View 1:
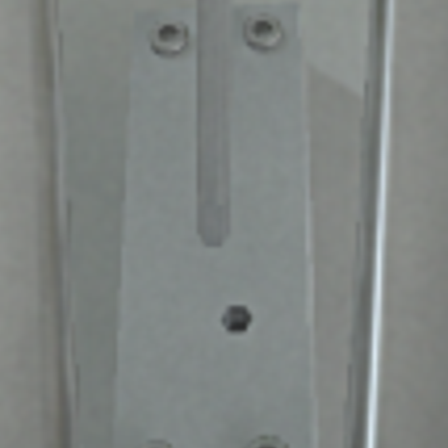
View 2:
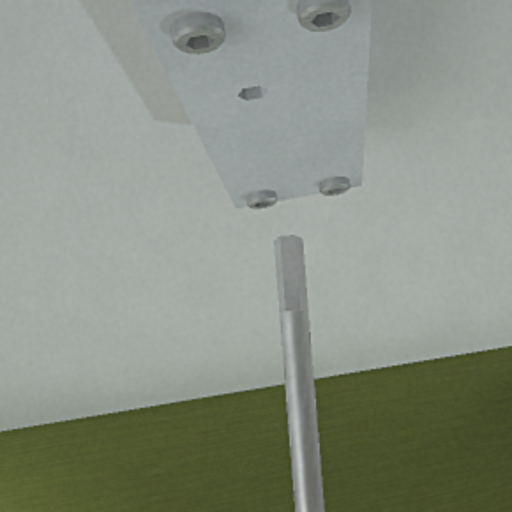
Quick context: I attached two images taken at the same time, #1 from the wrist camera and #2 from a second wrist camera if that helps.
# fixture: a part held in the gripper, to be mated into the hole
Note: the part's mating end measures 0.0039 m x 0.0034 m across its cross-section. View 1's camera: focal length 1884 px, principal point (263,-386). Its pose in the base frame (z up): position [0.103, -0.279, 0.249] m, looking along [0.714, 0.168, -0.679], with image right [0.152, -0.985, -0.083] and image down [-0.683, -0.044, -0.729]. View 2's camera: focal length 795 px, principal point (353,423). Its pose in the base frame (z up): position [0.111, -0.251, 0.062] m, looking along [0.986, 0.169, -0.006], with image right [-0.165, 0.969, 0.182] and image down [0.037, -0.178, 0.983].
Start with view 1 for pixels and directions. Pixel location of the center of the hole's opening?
(236,319)
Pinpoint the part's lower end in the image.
(213,235)
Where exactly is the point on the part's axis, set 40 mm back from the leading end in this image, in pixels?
(214,46)
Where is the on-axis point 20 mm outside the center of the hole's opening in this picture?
(221,241)
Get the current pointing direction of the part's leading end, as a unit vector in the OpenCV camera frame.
[-0.02, 0.74, 0.68]
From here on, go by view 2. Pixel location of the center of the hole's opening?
(252,93)
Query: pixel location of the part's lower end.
(288,238)
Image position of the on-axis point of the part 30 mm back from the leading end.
(305,462)
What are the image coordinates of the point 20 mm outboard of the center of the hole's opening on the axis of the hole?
(280,242)
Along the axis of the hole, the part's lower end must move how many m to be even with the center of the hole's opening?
0.019 m
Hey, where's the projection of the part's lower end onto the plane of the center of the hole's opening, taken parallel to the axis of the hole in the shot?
(261,95)
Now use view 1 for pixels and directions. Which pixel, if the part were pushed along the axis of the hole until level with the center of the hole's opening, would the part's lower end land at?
(228,309)
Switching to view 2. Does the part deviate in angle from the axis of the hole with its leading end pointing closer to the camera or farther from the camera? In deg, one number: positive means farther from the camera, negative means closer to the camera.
-1
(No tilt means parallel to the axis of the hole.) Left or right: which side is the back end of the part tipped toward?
Left
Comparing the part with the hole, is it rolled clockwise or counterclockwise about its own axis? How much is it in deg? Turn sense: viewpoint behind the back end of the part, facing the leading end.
Unclear from this view: somewhere between 5° clockwise and 24° counterclockwise. A closer look or another angle would help.
